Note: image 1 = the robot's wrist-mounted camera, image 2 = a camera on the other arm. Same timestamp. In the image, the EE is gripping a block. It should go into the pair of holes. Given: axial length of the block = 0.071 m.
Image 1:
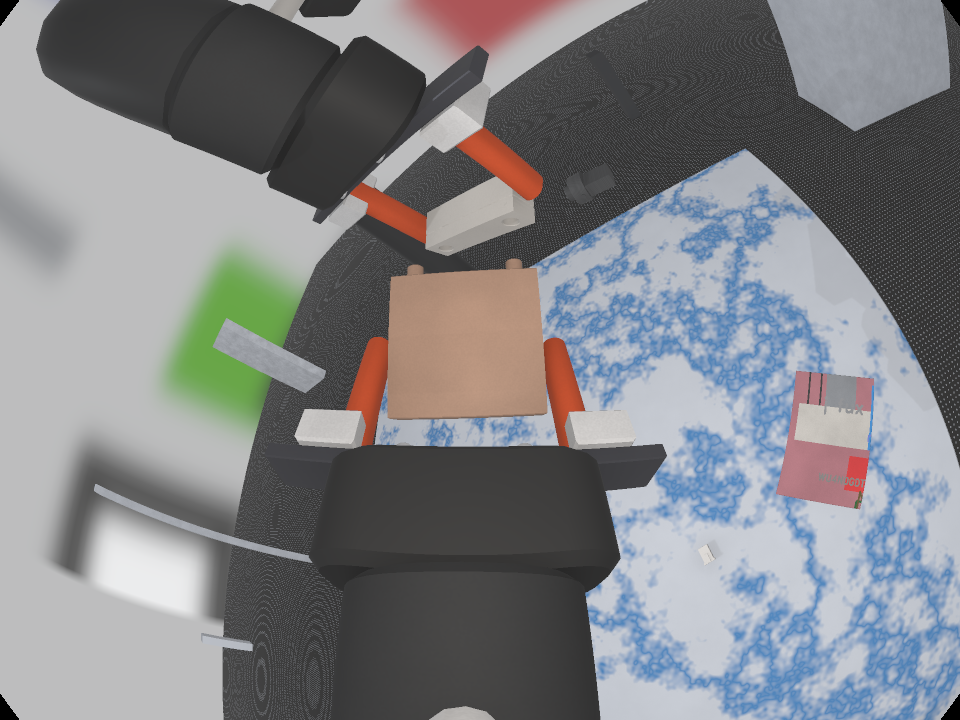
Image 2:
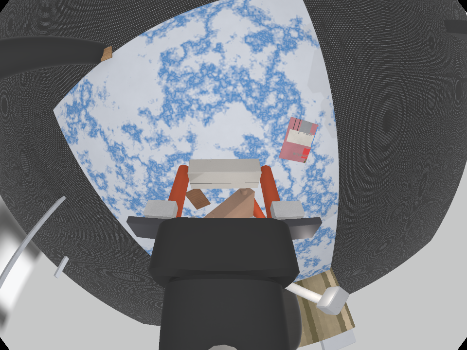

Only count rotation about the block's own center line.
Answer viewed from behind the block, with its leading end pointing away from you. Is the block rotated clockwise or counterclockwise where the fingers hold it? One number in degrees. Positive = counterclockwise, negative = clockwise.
5
